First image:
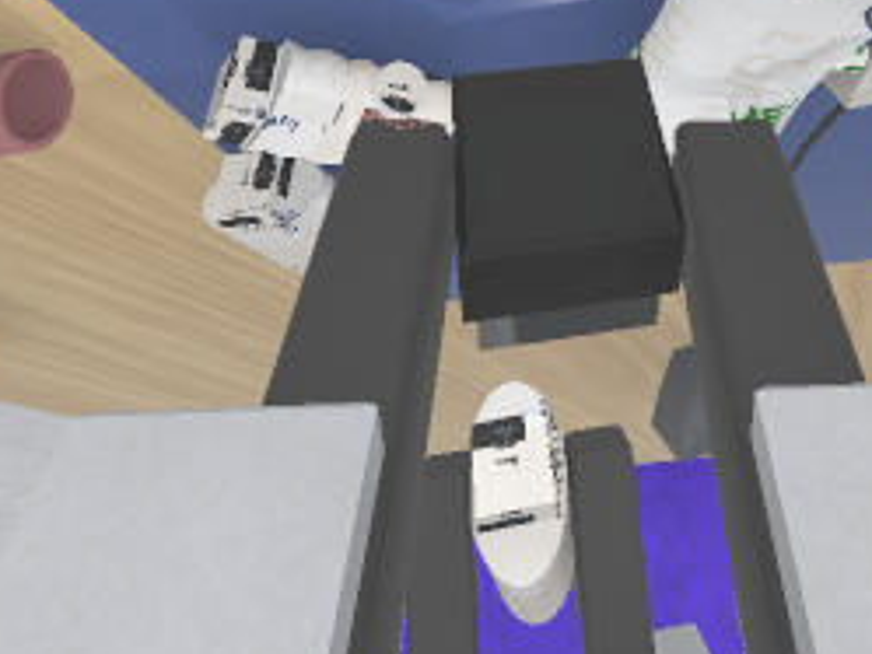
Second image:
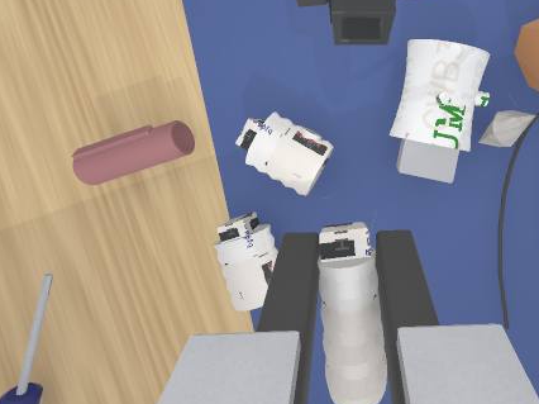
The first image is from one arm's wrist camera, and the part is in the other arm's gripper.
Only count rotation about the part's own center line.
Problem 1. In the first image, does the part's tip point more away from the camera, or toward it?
Toward
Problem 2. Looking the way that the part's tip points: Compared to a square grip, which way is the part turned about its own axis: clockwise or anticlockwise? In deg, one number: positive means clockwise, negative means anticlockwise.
0
